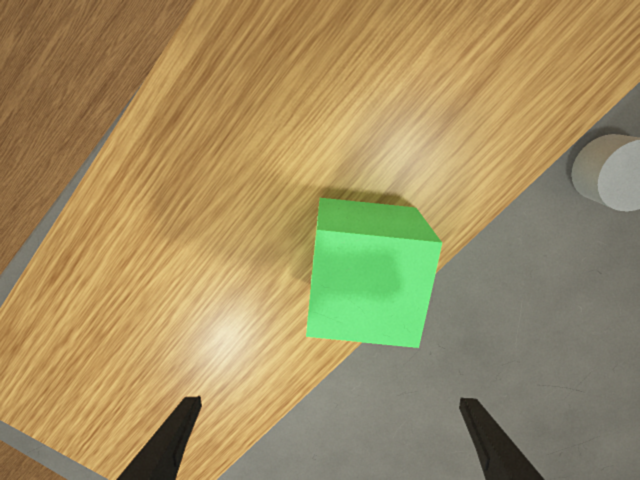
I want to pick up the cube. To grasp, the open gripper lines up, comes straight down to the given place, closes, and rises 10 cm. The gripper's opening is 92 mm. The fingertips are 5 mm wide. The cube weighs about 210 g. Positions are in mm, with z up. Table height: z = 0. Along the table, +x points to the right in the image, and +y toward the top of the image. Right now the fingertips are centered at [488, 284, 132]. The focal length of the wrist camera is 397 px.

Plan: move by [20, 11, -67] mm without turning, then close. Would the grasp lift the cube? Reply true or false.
false

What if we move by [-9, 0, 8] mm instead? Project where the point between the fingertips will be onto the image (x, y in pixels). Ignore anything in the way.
[304, 417]

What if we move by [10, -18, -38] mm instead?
[350, 372]

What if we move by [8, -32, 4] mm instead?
[349, 476]

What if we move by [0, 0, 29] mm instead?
[329, 474]
